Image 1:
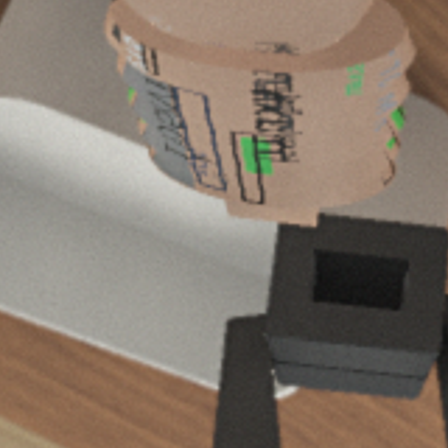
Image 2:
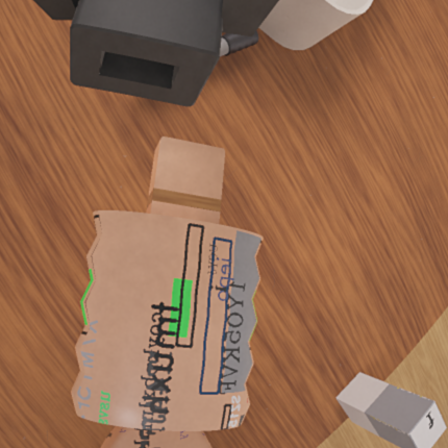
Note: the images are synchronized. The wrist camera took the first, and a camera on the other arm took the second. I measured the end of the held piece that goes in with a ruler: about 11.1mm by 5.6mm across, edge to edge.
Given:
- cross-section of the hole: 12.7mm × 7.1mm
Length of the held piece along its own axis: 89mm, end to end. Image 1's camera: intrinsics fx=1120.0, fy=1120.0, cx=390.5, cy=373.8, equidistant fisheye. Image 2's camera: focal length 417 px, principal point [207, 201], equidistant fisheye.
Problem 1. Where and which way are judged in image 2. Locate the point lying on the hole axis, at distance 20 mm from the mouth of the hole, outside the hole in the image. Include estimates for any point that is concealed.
[117, 184]

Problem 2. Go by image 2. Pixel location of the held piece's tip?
[189, 148]

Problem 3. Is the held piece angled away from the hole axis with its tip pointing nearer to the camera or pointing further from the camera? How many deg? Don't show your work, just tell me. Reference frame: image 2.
nearer, 1°

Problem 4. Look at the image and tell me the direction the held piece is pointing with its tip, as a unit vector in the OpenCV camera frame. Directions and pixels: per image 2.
[0.09, -0.96, 0.28]

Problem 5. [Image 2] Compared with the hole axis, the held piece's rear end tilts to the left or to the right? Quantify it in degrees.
0°

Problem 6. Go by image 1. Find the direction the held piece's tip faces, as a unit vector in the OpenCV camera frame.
[-0.06, 0.22, 0.97]

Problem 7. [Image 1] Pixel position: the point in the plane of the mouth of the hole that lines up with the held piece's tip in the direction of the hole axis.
[278, 225]

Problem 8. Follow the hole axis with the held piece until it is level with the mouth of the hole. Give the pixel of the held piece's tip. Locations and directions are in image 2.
[194, 102]

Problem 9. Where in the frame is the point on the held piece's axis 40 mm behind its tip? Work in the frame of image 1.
[258, 45]

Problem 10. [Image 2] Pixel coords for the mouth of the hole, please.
[137, 70]

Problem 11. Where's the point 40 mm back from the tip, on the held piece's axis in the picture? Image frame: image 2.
[164, 388]

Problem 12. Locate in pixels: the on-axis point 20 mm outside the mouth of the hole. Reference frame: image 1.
[363, 231]

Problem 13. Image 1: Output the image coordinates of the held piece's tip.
[275, 201]

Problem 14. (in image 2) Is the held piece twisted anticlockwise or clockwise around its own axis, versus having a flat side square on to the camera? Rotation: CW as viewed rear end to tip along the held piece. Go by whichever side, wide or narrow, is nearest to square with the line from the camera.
clockwise

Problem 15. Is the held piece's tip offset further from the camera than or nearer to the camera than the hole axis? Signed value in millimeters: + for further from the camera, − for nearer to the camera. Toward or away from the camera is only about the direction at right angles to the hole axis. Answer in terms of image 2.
7.6

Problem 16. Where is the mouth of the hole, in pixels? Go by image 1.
[358, 280]

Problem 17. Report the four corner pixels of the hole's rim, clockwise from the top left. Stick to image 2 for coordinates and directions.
[101, 50], [180, 66], [170, 89], [99, 75]

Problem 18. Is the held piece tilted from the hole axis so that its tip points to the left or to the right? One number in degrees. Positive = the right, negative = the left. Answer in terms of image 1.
0

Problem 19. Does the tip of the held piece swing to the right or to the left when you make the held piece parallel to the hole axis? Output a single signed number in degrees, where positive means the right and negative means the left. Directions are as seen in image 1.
0

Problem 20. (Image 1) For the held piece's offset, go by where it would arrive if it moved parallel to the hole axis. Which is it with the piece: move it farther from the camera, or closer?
Move it closer to the camera, 7.9 mm.

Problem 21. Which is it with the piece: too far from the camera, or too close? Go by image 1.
Too far from the camera, 7.9 mm.
